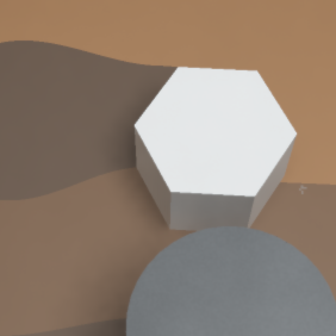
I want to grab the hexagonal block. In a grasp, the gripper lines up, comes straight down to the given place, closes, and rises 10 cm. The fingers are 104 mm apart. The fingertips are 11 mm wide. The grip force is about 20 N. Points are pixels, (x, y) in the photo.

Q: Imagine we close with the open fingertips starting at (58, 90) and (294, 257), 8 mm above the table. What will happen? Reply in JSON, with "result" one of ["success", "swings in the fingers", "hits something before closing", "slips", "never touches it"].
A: {"result": "success"}
